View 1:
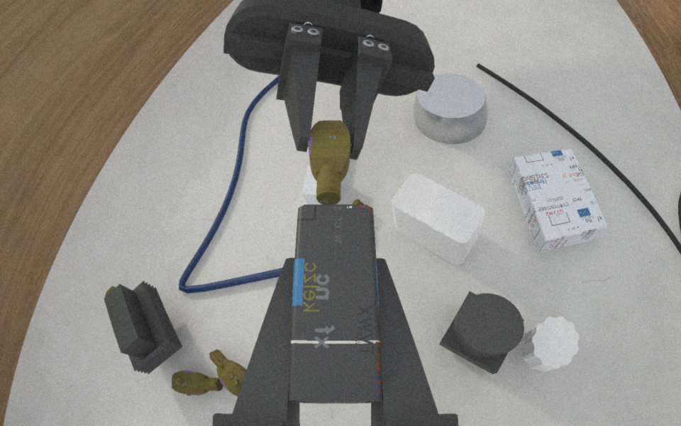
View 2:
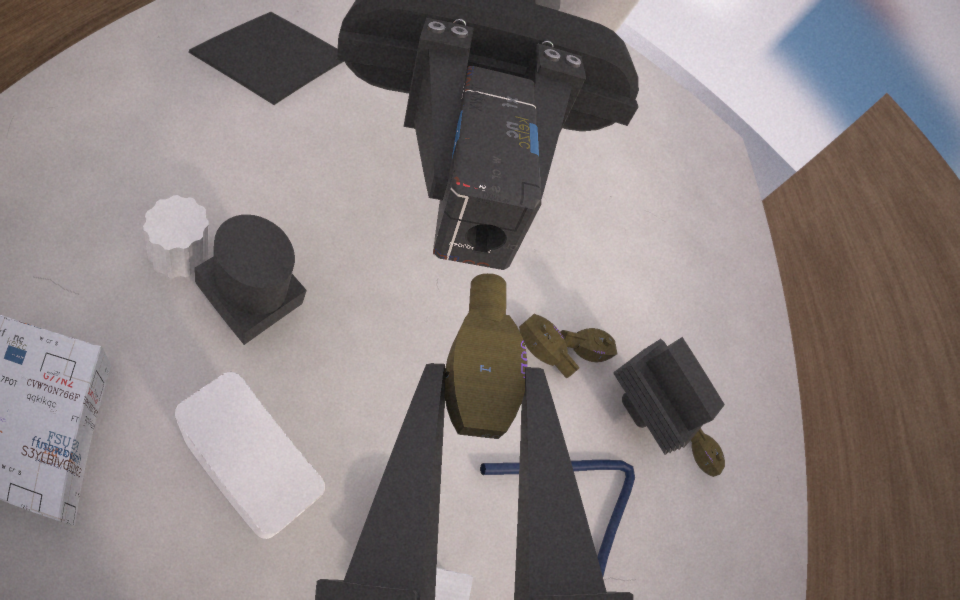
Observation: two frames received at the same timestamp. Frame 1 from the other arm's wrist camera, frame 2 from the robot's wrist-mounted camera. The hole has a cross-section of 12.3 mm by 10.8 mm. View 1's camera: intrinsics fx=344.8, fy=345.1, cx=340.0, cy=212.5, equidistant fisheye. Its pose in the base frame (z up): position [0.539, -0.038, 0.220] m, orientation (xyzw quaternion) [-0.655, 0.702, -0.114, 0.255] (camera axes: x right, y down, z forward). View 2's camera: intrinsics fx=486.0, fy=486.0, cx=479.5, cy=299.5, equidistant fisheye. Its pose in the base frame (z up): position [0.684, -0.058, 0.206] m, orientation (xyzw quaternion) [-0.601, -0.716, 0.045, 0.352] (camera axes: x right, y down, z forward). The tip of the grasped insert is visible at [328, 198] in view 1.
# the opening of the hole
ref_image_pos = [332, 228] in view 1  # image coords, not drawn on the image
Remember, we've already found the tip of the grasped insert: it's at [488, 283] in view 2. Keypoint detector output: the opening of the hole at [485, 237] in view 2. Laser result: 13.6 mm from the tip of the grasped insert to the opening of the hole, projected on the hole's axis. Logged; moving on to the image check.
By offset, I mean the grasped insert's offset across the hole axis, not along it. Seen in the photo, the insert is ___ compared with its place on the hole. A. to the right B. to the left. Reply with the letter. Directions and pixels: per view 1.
B
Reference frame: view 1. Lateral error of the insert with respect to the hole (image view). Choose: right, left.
Left
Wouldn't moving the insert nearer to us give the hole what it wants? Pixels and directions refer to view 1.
Yes
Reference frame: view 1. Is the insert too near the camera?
No
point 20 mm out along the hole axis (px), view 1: [333, 183]
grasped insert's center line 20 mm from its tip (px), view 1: [329, 159]
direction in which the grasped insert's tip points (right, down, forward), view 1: [0.00, 0.84, -0.54]
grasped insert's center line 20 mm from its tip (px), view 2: [485, 352]
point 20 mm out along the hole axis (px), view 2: [482, 299]
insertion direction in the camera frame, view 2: [0.05, -0.85, 0.53]
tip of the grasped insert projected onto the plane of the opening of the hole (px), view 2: [490, 242]
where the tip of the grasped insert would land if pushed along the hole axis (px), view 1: [327, 230]
